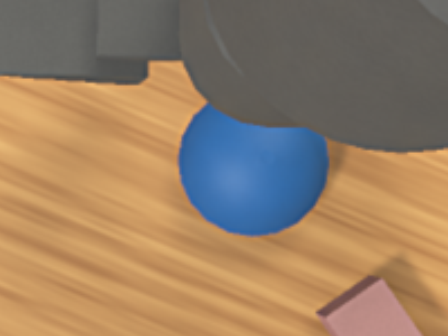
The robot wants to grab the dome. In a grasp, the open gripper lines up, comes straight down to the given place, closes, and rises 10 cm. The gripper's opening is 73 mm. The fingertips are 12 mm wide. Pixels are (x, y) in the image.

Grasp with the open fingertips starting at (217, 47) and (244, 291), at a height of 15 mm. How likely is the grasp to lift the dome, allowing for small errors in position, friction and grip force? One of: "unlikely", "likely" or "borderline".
unlikely
